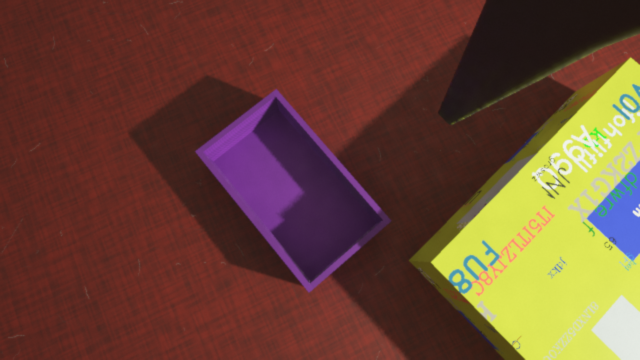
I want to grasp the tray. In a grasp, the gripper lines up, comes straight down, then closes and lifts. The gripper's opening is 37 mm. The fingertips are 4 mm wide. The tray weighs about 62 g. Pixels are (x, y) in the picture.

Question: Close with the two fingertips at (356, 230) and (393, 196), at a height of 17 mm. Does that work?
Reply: Yes
